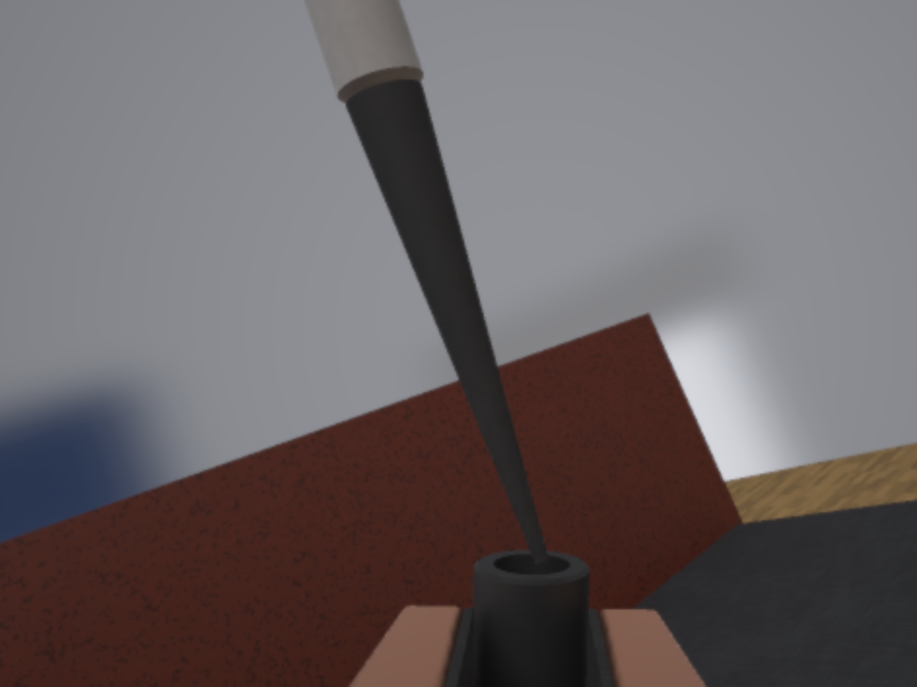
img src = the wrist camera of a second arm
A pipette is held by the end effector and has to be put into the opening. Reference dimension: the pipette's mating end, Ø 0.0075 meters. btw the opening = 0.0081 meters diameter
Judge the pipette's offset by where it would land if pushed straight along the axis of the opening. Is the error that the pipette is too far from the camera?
No
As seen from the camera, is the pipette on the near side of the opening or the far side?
near
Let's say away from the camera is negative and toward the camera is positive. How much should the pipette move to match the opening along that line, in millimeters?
-3 mm
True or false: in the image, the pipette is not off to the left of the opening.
True
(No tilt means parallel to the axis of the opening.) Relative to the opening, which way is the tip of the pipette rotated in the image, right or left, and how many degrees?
Right, 19 degrees
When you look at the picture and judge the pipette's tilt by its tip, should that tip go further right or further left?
The tip should go further left.
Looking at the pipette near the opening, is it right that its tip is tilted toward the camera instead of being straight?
No
